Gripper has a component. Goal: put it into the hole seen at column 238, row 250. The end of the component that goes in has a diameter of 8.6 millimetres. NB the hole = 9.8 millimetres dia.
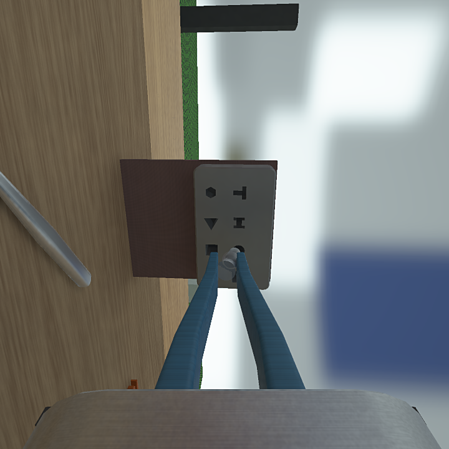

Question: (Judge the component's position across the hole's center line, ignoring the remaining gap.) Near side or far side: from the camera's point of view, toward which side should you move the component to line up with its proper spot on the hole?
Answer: Far side
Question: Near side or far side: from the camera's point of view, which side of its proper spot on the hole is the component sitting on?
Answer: Near side
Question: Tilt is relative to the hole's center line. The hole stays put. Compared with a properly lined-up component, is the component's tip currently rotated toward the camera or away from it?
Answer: The tip is rotated 8° away from the camera.
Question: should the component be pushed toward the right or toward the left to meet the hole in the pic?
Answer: toward the right
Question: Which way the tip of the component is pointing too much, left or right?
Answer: It points too much to the right.
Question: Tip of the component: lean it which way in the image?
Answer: Left
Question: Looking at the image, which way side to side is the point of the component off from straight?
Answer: Right
